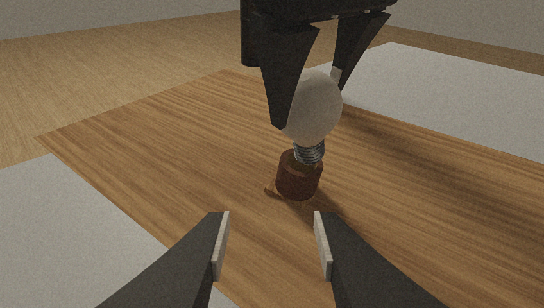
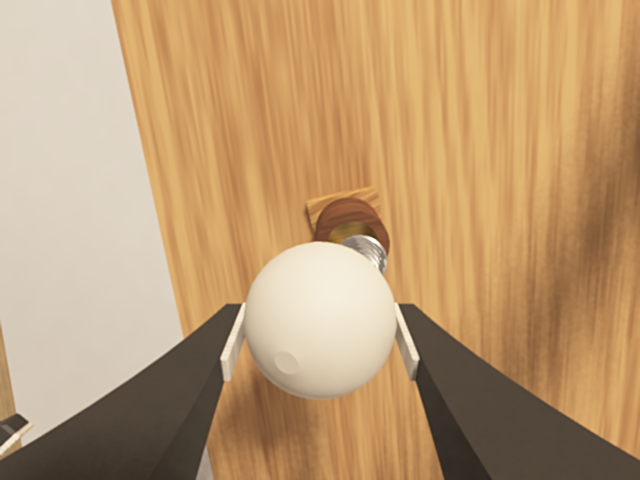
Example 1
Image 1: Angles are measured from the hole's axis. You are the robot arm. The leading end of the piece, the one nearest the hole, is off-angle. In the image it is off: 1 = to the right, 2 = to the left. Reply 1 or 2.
1

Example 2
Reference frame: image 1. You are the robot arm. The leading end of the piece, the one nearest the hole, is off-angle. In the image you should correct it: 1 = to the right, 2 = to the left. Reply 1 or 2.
2

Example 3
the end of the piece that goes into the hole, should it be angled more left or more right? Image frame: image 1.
left

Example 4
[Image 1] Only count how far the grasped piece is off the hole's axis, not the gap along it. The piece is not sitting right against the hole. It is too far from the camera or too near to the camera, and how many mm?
Too far from the camera, by 2 mm.

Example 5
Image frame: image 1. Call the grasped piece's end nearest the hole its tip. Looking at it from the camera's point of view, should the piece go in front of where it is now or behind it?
front

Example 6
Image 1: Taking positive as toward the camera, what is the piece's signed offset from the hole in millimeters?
-2 mm

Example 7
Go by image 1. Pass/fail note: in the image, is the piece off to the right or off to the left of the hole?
Off to the right

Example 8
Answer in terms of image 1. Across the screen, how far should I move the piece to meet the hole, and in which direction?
4 mm to the left

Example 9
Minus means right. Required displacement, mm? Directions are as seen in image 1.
4 mm

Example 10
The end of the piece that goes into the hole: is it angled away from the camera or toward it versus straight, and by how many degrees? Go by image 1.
Away from the camera, 18°
